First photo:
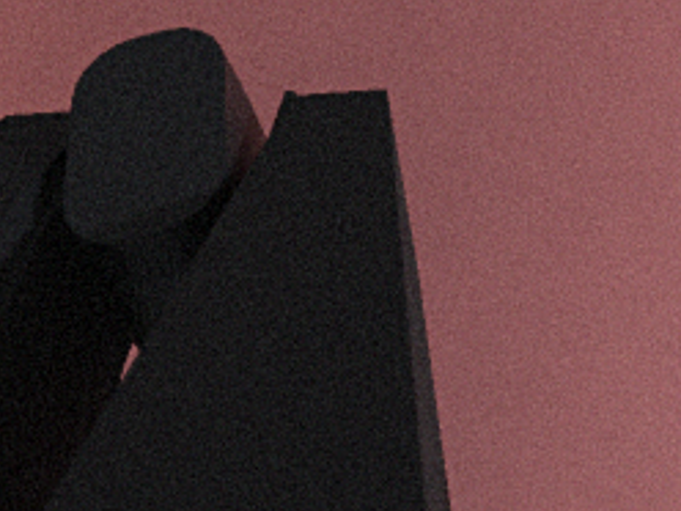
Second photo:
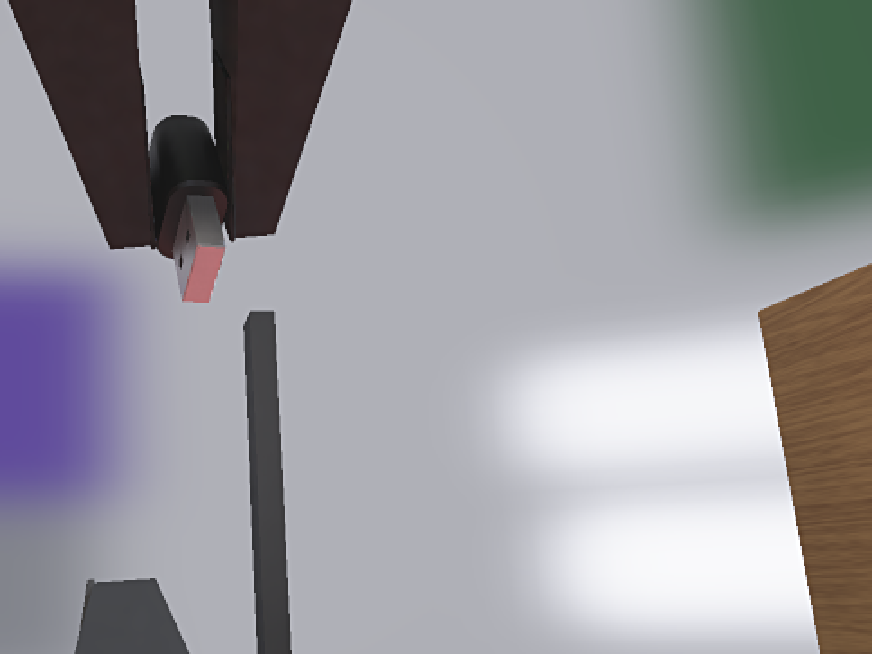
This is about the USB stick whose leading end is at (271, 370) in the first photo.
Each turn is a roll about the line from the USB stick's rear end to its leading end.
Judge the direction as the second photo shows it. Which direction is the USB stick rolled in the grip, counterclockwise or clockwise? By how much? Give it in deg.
13° clockwise
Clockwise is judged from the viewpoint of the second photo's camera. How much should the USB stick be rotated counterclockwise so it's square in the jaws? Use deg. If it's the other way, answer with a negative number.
+13
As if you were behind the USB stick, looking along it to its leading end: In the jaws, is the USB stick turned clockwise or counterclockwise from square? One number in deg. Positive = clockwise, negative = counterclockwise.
-13
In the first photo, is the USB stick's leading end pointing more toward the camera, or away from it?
away
